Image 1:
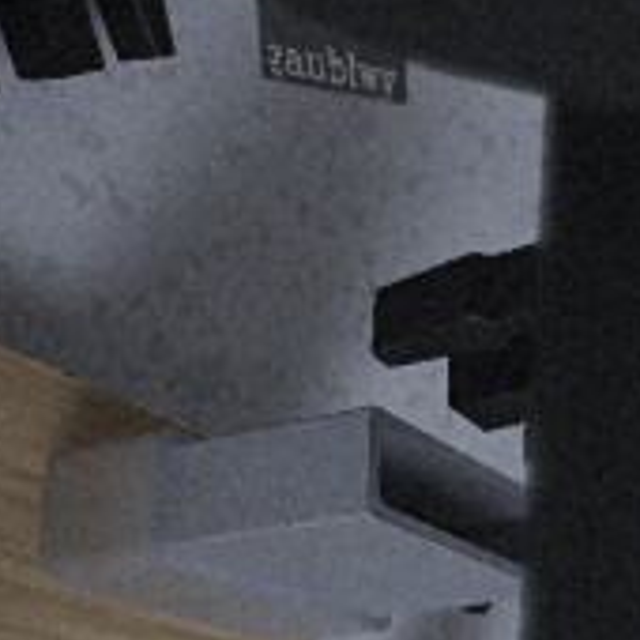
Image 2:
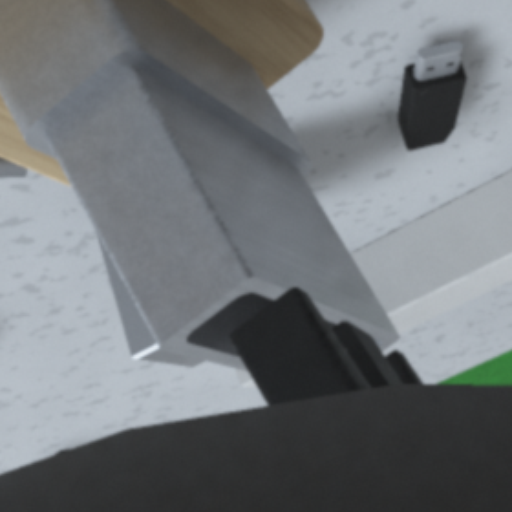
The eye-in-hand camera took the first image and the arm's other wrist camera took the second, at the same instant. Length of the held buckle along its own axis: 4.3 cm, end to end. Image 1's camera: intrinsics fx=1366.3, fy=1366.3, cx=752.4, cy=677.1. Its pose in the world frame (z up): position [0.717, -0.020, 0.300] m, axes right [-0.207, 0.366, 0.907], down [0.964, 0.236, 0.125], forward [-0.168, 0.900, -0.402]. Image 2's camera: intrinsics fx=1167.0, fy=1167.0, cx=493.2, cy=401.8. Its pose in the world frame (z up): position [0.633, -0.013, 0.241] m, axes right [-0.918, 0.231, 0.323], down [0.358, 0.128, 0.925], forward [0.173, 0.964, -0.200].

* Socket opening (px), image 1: x=473, y=508
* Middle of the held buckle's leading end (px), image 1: x=464, y=388
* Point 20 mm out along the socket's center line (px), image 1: x=618, y=485
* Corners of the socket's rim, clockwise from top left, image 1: x=380, y=423, x=550, y=513, x=550, y=579, x=378, y=502
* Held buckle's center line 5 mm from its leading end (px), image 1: x=502, y=379
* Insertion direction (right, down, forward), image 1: [-0.92, 0.09, 0.37]
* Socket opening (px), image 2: x=295, y=342
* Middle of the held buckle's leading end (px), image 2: x=326, y=346
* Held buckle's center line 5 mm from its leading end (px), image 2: x=351, y=386
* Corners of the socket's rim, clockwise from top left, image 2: x=179, y=340, x=246, y=289, x=386, y=343, x=332, y=382
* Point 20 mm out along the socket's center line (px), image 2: x=377, y=484
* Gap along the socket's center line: 9.1 mm
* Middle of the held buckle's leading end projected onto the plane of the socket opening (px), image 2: x=284, y=275
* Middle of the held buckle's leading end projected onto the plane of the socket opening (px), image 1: x=395, y=402

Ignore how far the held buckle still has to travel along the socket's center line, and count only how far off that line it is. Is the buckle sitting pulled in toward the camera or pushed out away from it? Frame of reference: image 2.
Pulled in toward the camera, 17.5 mm.

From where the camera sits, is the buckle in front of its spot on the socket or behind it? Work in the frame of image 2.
in front

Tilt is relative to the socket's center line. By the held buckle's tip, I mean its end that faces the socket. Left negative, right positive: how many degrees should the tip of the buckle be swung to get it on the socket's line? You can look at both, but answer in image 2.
2.3°

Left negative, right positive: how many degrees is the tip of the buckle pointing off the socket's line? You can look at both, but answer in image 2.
-2.3°

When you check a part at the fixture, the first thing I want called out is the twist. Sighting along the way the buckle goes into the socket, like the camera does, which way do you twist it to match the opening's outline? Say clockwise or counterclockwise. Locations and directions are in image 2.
counterclockwise

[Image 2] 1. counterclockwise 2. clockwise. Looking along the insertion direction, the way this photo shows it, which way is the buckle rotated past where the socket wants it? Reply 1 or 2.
2

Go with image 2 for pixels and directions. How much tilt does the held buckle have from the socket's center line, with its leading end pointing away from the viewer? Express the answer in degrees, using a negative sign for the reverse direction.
1.0

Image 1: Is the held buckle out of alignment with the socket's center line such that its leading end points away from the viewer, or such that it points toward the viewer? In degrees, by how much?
Toward, 0.8 degrees

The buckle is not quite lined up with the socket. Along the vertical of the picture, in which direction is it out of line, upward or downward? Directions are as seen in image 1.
Upward

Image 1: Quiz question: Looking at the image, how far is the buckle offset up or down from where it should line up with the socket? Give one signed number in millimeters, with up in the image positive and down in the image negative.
+13.6 mm
